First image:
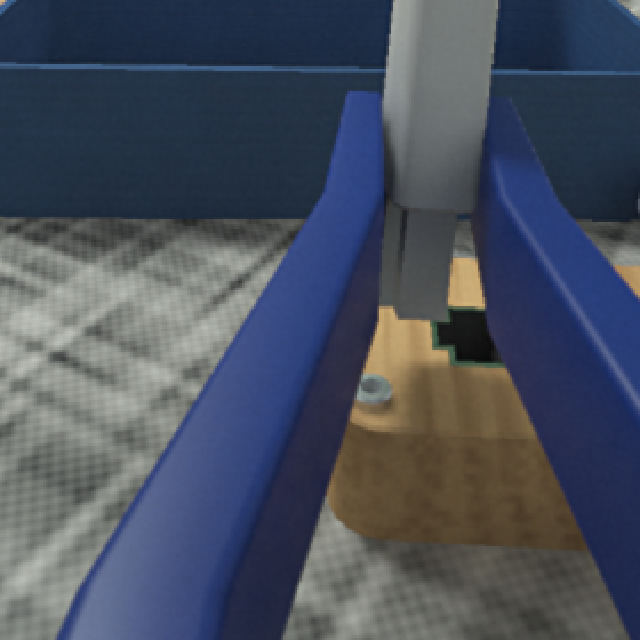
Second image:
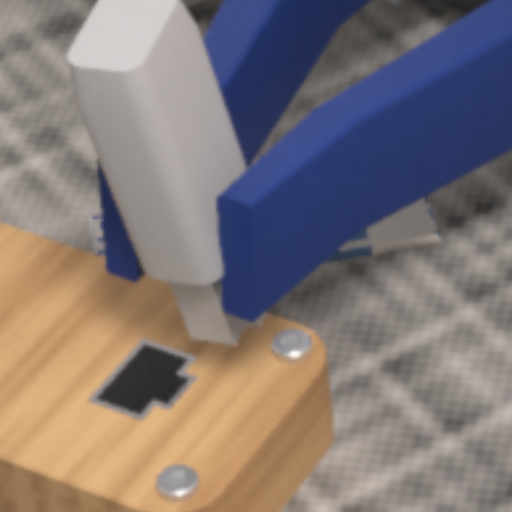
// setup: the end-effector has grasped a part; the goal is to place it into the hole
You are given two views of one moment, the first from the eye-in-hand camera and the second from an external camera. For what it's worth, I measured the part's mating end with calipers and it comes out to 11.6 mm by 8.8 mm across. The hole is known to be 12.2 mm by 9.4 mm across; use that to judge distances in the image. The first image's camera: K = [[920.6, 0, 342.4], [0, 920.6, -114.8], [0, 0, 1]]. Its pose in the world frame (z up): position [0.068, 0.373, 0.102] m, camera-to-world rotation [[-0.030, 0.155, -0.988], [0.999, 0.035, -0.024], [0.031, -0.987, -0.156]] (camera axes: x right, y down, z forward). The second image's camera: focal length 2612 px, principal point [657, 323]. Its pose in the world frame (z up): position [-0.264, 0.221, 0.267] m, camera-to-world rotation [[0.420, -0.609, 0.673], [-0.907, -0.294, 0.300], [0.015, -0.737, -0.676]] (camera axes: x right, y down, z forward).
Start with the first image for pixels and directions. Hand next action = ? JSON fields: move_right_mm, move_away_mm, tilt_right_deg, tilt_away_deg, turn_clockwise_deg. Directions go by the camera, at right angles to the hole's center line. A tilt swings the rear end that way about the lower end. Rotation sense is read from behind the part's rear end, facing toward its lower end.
{"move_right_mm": 9.3, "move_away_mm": 9.1, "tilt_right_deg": -3, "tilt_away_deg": -10, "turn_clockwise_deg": 8}
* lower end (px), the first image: [412, 301]
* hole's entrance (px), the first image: [476, 335]
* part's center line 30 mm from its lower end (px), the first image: [435, 83]
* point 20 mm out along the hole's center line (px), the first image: [483, 209]
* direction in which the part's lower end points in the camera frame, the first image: [-0.11, 0.99, -0.01]
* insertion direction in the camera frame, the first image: [-0.03, 0.99, 0.16]
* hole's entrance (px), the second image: [142, 379]
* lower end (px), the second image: [229, 310]
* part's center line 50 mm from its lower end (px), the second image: [130, 45]
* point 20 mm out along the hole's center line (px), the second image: [124, 270]
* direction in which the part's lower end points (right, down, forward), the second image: [0.12, 0.64, 0.76]
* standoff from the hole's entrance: 10 mm
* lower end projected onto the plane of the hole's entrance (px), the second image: [236, 365]
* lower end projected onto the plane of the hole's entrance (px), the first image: [409, 369]
